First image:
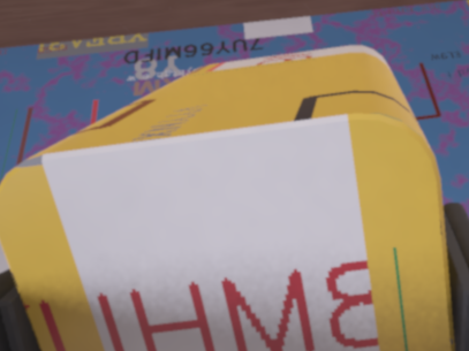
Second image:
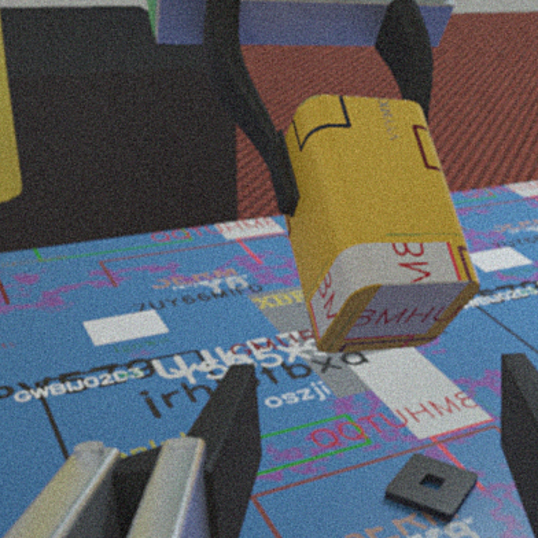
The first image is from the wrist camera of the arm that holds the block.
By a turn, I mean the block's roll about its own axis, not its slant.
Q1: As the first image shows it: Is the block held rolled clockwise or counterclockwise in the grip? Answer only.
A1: counterclockwise

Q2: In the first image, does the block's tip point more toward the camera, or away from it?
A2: away

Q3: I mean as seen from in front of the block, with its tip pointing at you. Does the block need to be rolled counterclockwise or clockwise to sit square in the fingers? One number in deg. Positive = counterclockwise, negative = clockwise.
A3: +6

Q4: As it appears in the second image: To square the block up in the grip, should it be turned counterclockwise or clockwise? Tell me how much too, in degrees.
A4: 6° counterclockwise

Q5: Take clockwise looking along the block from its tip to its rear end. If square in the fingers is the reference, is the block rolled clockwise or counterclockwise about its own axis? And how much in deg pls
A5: 6° clockwise
